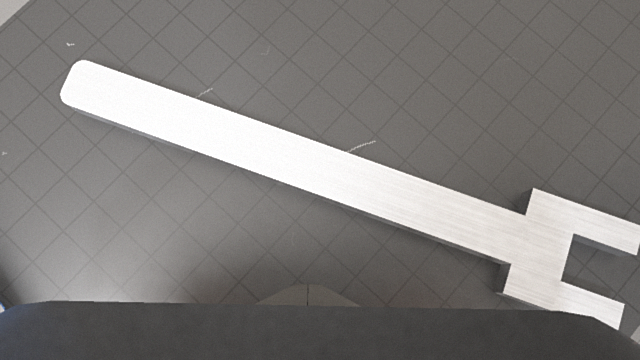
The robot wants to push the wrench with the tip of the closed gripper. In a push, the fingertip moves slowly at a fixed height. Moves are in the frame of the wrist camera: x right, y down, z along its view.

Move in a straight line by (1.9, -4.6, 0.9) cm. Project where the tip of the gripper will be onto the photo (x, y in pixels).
(369, 135)

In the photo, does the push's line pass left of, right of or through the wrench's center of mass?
Left of it

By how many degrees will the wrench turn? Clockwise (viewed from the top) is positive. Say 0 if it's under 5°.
16
